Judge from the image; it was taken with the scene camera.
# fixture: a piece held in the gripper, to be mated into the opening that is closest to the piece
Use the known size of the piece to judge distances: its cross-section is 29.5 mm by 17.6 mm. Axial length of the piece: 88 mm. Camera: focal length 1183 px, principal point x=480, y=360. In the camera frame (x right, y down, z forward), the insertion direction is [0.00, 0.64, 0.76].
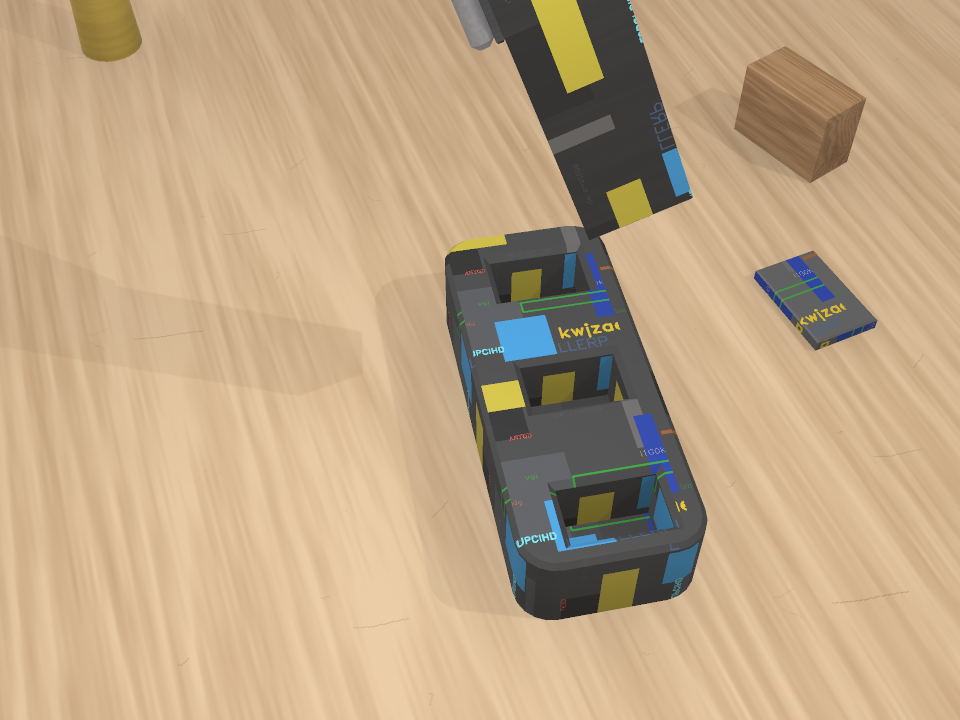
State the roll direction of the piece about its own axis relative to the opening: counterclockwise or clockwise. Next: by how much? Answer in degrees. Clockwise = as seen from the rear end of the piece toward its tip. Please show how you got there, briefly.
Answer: Across its tip, its midline runs from x=584, y=221 to x=681, y=181
Matched to the opening, that would run from x=584, y=221 to x=681, y=180
So it's rolled about 1° clockwise
Final answer: 1 deg clockwise
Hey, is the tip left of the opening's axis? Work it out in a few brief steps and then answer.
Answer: Tip at x=632, y=201, opening at x=574, y=379
Gap along the axis ≈ 68.9 mm
Pushed straight in, it lands at x=611, y=364
Its miss has a component of 35.2 px right
Scale that way ≈ 3.19 px/mm
Offset = 35.2 / 3.19 = 11.0 mm
Final answer: No
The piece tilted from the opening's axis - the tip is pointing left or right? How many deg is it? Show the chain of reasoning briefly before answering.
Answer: Tip at x=632, y=201
50 mm back along its center line: x=577, y=53
If it were straight, that would be at x=653, y=45
The difference has a component of 74.5 px left
At about 4.15 px/mm, that's 74.5 / 4.15 = 18.0 mm
Its rear end leans asin(18.0 / 50) = 21° that way, so its tip points right
Final answer: 21 deg right
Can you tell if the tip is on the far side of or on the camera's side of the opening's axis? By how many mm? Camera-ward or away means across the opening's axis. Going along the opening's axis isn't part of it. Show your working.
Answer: Tip at x=632, y=201, opening at x=574, y=379
Gap along the axis ≈ 68.9 mm
Pushed straight in, it lands at x=611, y=364
Its miss has a component of 19.5 px away from the camera
Scale that way ≈ 2.43 px/mm
Offset = 19.5 / 2.43 = 8.0 mm
Final answer: 8.0 mm to the far side
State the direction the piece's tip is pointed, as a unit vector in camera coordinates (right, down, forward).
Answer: [0.36, 0.63, 0.69]
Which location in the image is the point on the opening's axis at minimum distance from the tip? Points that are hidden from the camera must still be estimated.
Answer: x=589, y=217
